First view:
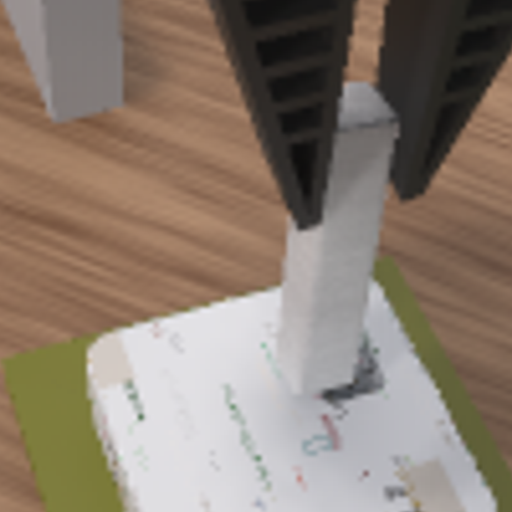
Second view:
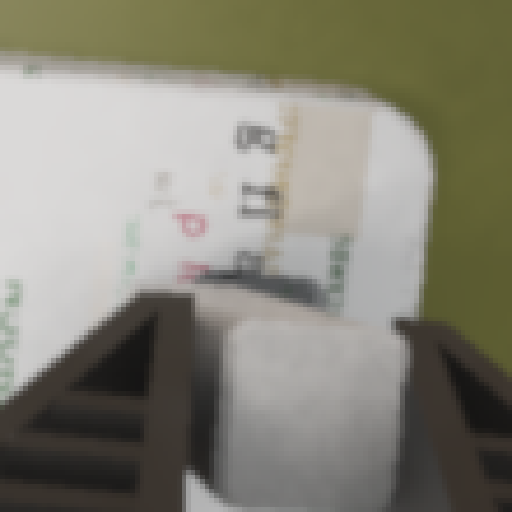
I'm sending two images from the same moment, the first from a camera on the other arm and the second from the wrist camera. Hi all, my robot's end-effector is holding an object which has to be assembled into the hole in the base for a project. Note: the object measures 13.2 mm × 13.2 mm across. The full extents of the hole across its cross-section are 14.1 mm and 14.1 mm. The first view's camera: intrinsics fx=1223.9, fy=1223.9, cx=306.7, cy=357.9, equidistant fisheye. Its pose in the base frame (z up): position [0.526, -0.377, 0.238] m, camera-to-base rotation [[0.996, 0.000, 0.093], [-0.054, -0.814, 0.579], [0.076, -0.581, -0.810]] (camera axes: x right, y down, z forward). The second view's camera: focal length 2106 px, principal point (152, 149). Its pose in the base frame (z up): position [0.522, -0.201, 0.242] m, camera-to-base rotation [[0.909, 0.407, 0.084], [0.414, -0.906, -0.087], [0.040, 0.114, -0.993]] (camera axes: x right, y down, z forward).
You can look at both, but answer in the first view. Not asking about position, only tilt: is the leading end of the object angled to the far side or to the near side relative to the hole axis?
Near side
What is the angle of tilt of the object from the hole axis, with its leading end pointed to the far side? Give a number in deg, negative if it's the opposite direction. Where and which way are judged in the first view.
-9
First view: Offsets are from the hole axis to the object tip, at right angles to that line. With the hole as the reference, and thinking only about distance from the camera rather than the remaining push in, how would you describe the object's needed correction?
Further from the camera
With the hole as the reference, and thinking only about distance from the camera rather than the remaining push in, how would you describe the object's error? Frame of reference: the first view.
Closer to the camera than the target
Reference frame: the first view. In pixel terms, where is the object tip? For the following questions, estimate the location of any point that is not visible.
(314, 369)
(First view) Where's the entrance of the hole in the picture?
(344, 369)
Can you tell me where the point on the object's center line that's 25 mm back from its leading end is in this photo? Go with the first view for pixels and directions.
(326, 277)
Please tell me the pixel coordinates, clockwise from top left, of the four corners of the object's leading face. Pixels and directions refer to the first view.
(276, 355), (329, 343), (352, 383), (298, 396)
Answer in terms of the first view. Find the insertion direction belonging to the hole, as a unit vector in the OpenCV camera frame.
[-0.08, 0.58, 0.81]
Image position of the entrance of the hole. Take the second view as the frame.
(253, 341)
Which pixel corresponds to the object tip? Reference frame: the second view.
(182, 349)
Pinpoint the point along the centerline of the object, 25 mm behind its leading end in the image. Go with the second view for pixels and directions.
(223, 371)
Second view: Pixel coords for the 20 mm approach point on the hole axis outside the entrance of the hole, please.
(272, 386)
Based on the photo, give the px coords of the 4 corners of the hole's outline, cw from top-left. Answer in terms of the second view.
(191, 266), (330, 279), (315, 416), (177, 403)
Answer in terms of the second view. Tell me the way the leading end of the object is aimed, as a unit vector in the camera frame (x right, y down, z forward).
[-0.13, 0.02, 0.99]
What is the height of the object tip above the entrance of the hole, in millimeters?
4 mm
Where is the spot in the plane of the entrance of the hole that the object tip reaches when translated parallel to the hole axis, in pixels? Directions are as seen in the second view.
(180, 340)
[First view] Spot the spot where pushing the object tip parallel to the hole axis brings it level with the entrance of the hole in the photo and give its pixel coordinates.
(312, 381)
